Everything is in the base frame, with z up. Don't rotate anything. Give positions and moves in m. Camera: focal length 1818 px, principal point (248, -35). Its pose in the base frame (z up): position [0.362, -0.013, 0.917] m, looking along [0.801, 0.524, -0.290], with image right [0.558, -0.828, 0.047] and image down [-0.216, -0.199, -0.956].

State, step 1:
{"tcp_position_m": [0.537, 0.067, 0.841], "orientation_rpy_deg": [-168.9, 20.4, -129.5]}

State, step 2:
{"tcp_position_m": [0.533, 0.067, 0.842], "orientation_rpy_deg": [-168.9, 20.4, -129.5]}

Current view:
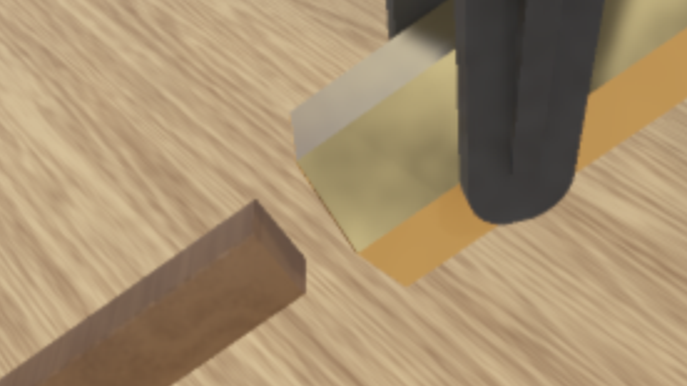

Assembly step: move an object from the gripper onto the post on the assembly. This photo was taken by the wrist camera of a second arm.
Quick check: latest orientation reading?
[-168.9, 20.4, -129.5]

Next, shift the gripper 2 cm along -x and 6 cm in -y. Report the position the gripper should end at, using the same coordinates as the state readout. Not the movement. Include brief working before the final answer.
Now at [0.533, 0.067, 0.842]
Move by [-0.020, -0.060, 0.000]
x: 0.533 - 0.020 = 0.513
y: 0.067 - 0.060 = 0.007
z: 0.842 + 0.000 = 0.842
Answer: [0.513, 0.007, 0.842]

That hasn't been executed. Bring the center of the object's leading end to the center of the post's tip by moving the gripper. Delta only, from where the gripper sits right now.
[-0.005, 0.005, -0.005]
